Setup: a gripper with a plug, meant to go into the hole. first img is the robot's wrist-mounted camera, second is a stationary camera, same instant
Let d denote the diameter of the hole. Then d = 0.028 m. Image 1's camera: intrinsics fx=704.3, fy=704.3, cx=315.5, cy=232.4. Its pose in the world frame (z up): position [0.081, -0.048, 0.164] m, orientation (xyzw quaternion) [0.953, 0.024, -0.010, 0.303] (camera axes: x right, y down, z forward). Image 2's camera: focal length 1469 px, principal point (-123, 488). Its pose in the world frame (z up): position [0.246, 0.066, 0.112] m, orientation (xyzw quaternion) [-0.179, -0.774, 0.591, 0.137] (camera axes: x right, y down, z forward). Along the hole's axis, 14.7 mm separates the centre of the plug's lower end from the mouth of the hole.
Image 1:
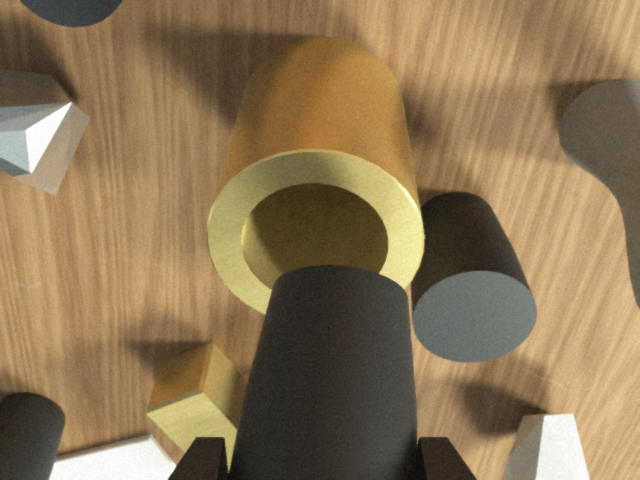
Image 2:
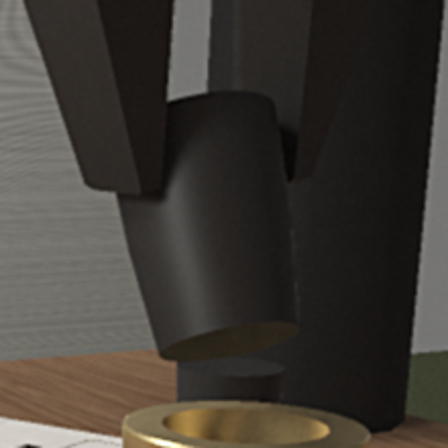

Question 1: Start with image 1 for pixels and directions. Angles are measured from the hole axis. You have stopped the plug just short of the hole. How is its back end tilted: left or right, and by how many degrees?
Left, 3.5°

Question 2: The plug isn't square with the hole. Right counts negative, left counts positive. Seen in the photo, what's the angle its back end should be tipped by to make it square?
-3.5°

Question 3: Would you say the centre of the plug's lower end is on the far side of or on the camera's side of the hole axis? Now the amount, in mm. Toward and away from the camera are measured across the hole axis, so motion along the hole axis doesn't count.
0.3 mm to the camera's side

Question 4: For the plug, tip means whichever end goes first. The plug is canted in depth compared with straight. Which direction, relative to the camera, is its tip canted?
Toward the camera

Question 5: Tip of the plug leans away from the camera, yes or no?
No
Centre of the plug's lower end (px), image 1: (340, 296)
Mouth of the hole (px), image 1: (314, 246)
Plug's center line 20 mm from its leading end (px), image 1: (329, 411)
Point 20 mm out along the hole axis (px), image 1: (310, 317)
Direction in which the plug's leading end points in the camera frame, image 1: [0.10, -0.87, 0.49]
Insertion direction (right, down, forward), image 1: [0.03, -0.58, 0.82]
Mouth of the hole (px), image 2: (244, 425)
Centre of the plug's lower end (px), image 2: (228, 342)
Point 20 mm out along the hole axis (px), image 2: (252, 309)
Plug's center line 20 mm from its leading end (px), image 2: (208, 229)
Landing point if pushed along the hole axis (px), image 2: (223, 428)
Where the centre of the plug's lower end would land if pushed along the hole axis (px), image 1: (340, 245)

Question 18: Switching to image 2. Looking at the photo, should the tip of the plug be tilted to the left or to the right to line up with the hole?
To the left.

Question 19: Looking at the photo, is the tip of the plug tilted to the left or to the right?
To the right.
